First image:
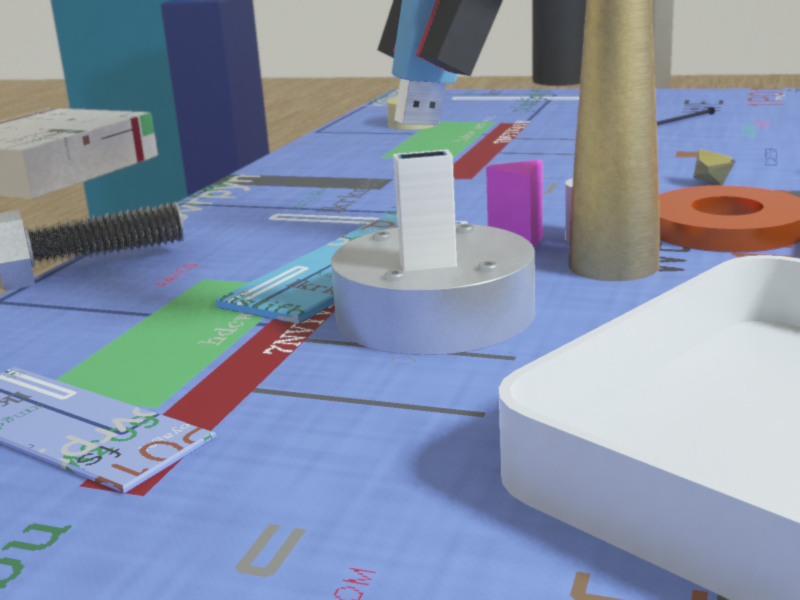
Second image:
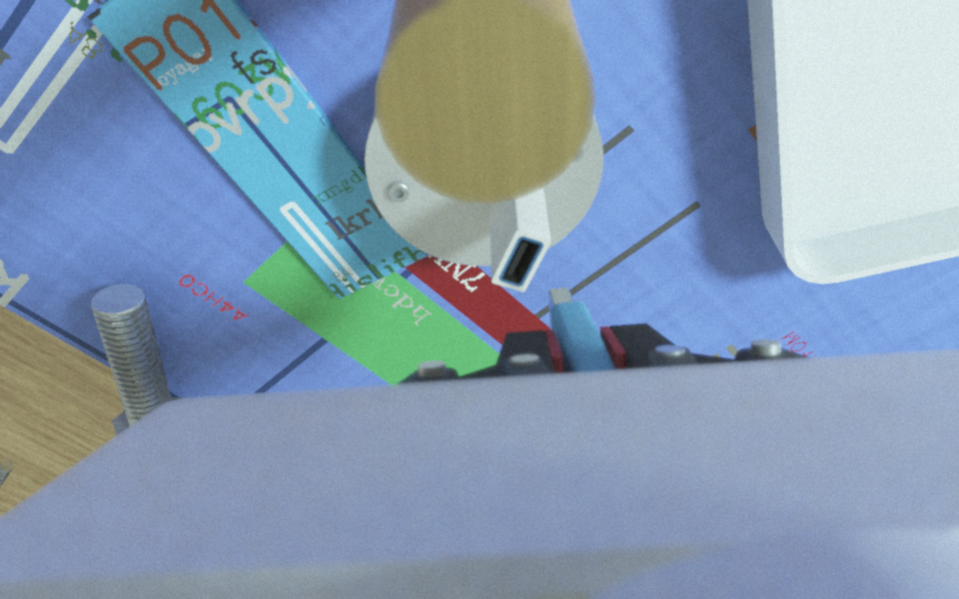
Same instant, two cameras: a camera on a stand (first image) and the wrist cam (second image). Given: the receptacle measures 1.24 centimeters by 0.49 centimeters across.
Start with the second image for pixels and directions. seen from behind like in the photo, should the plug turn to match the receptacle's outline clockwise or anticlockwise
clockwise
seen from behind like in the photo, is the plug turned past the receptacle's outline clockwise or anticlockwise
anticlockwise
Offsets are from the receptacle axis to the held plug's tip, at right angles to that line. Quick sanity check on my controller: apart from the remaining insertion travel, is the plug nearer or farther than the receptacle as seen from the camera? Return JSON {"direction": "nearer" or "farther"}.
{"direction": "farther"}
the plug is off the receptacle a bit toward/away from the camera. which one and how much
away, 6.9 mm
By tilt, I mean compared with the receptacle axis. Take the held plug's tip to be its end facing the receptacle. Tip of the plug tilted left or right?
Left
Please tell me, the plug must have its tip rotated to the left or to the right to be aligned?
To the right.
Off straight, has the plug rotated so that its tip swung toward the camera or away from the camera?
Away from the camera
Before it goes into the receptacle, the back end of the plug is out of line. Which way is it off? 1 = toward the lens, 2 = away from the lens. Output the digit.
1
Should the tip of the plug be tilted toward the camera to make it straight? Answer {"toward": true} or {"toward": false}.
{"toward": true}
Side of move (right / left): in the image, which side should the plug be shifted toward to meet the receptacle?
Left
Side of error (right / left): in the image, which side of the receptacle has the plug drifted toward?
Right
